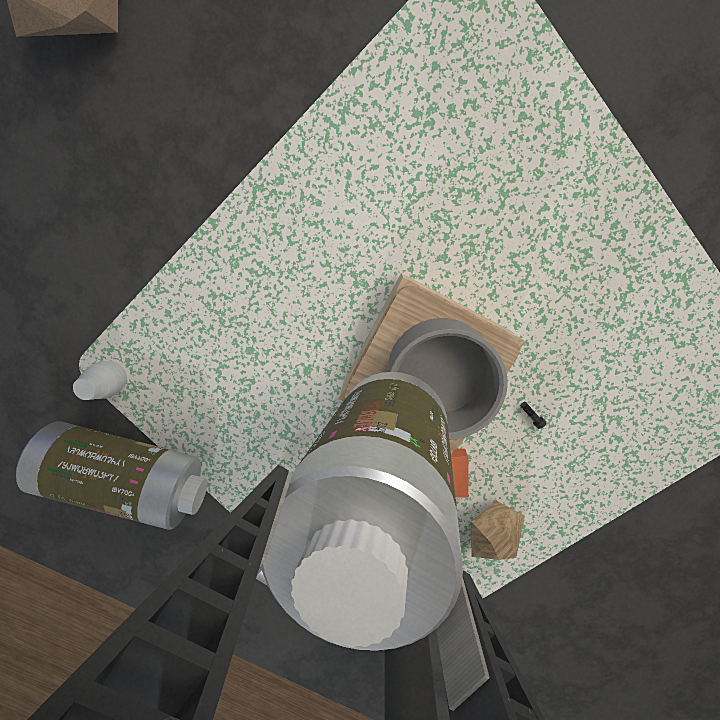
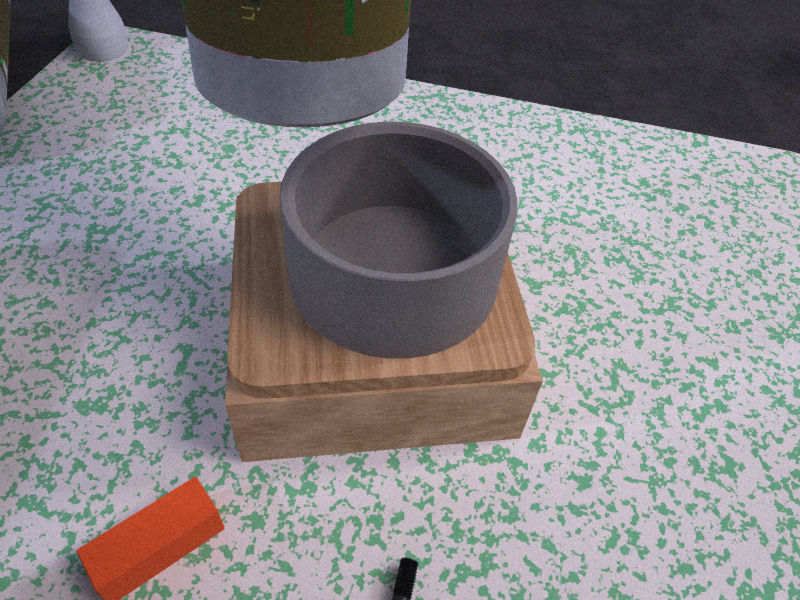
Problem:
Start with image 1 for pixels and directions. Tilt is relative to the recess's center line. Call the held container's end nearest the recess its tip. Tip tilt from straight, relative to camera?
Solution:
6° away from the camera.
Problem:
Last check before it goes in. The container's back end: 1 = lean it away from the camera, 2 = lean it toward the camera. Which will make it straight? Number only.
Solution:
1
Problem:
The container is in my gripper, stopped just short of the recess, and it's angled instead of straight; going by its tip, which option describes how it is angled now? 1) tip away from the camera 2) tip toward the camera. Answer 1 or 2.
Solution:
1
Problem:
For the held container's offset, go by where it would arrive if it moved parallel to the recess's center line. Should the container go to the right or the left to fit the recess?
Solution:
It should go to the right.
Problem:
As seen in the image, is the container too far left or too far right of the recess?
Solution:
Too far left
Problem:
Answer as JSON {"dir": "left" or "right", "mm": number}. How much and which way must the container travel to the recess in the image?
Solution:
{"dir": "right", "mm": 35.8}
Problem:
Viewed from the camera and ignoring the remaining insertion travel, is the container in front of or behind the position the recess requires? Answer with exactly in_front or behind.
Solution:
behind
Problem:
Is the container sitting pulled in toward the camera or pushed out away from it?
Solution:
Pushed out away from the camera, 5.4 mm.
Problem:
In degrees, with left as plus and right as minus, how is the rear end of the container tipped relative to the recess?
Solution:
+5°
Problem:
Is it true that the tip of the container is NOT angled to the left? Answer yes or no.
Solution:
yes
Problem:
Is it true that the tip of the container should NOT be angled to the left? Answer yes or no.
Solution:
no
